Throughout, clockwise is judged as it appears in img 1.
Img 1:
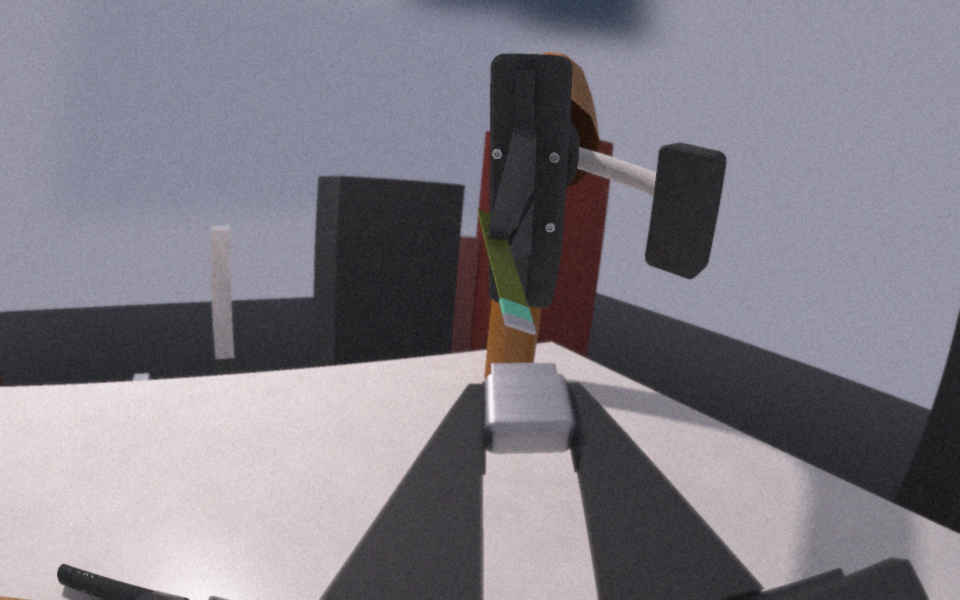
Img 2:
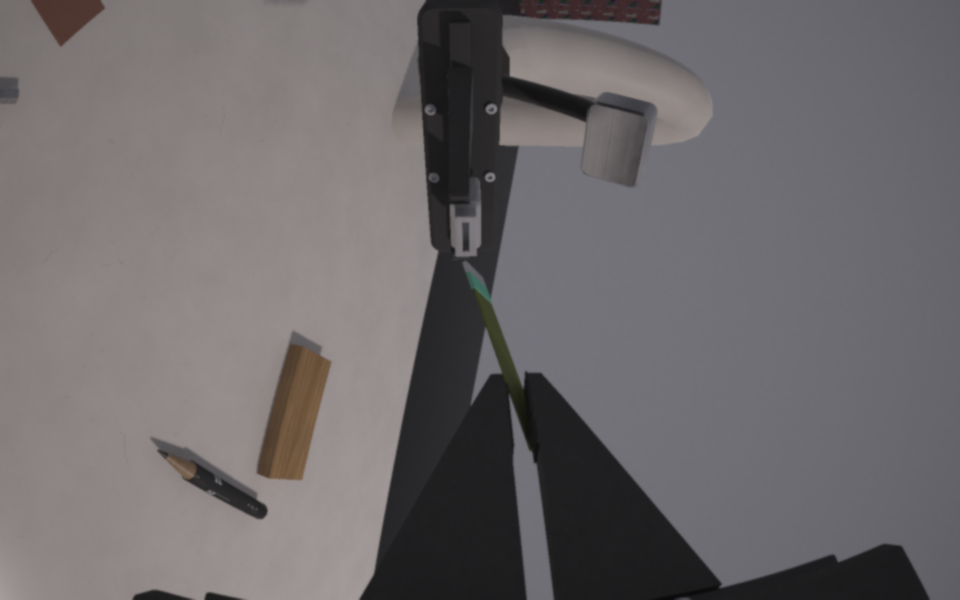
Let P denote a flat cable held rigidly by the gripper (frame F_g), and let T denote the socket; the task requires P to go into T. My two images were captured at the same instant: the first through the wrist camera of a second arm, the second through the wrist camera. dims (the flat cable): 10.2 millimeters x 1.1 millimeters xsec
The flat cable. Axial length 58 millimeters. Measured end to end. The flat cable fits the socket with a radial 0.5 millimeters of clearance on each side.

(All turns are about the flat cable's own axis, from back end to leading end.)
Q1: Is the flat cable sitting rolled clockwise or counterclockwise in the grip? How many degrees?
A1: Clockwise, 30°
